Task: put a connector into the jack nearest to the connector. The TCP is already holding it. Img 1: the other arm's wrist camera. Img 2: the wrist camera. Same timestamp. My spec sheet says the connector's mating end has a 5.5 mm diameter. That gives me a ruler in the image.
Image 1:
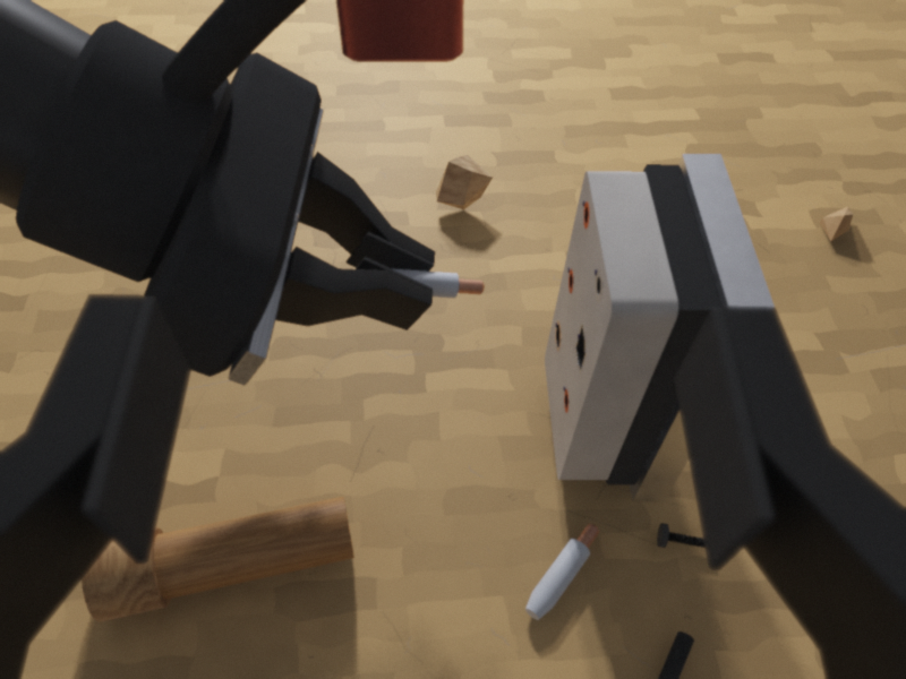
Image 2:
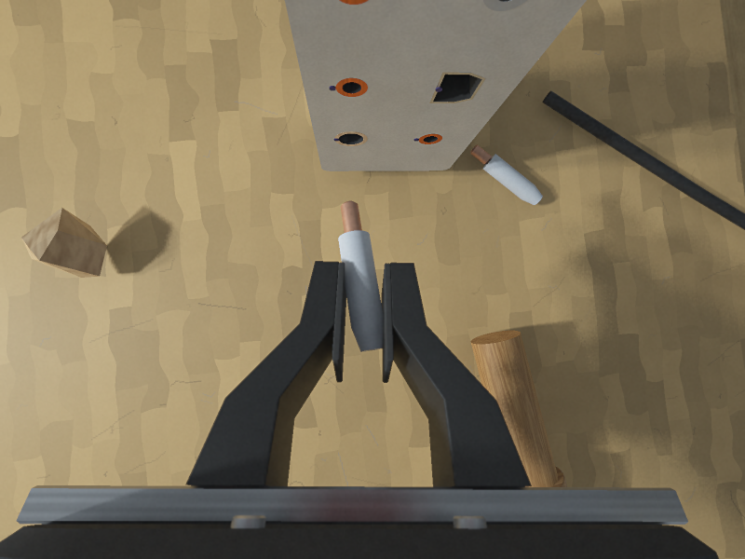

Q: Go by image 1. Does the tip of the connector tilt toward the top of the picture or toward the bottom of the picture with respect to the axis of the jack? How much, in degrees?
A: 3.3° down

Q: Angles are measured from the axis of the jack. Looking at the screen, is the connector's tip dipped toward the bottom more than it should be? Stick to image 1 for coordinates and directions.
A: Yes

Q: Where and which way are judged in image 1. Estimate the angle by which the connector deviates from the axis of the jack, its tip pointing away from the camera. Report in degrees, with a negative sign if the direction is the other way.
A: 13.9

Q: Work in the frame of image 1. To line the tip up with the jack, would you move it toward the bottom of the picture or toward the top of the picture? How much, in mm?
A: 2.6 mm up

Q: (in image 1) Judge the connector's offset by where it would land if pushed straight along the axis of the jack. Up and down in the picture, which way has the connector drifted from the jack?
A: Down

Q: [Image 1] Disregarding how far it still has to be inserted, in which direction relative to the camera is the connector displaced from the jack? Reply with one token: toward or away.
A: away

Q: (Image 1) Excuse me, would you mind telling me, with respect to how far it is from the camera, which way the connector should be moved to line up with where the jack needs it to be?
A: Nearer the camera
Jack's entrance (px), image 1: (571, 281)
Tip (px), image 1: (482, 287)
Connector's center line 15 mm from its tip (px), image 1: (445, 285)
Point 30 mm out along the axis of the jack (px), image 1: (491, 280)
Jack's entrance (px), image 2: (351, 87)
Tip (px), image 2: (348, 203)
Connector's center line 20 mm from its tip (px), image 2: (358, 265)
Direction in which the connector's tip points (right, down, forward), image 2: [-0.16, -0.96, 0.24]
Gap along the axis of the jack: 32.9 mm
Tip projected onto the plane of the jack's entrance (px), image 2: (345, 99)
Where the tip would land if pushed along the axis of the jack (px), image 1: (568, 288)

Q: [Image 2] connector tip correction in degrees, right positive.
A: 6.7

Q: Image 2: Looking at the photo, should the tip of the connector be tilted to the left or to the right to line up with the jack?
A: To the right.

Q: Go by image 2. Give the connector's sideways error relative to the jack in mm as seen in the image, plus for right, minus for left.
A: -1.9 mm

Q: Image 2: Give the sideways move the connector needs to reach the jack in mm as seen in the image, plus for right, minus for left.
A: +1.9 mm
